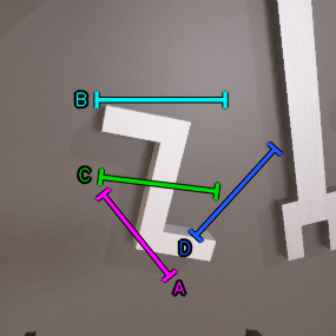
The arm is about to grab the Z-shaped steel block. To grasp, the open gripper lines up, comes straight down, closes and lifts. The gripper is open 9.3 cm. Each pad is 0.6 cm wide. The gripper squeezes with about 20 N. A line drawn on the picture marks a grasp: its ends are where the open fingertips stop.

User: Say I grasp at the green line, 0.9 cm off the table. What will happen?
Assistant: It's held firmly, and lifts cleanly.
